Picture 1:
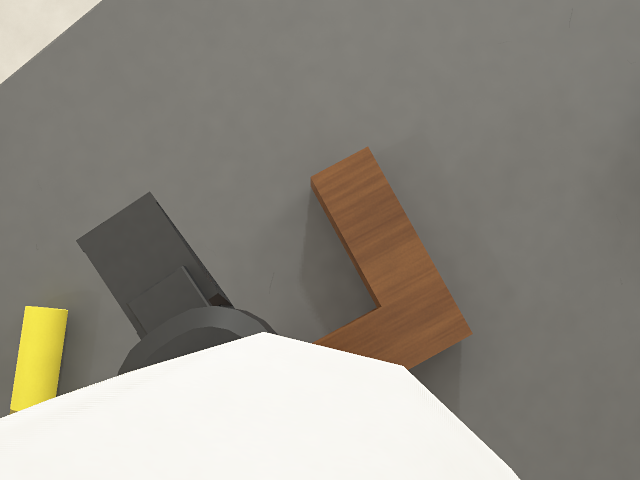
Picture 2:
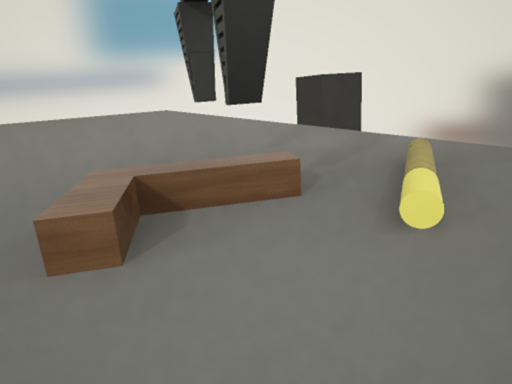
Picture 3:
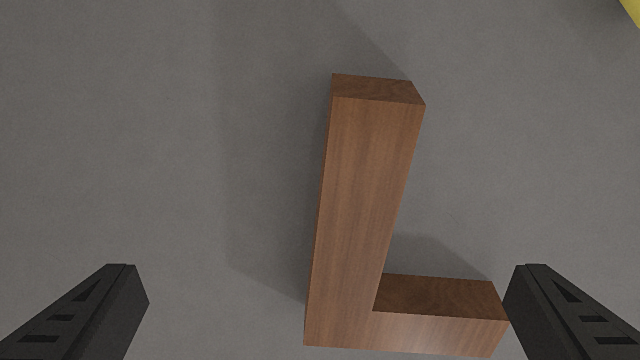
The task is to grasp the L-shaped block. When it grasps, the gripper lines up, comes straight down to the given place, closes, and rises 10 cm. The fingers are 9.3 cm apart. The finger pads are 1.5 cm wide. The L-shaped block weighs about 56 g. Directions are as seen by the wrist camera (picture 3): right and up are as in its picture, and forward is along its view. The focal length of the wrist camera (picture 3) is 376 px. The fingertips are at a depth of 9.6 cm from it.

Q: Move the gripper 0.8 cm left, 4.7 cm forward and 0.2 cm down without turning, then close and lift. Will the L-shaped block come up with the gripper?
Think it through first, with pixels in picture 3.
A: Open fingertips: (180, 256) and (425, 256)
Their height above the table: 1.5 cm
Way in: clear.
The fingers overlap it by 0.6 cm from their tips.
Width at the pads: 2.6 cm
Once gripped, the pads press on it about 5° from head-on.
Weight: about 56 g
Center of mass: (378, 263), 1.6 cm horizontally from the middle of where it's gripped
The pads can hold that.
Answer: Yes

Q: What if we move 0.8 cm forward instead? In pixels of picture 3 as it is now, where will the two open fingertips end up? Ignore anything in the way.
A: (157, 275) and (492, 276)

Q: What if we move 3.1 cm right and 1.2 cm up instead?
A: (265, 237) and (631, 237)
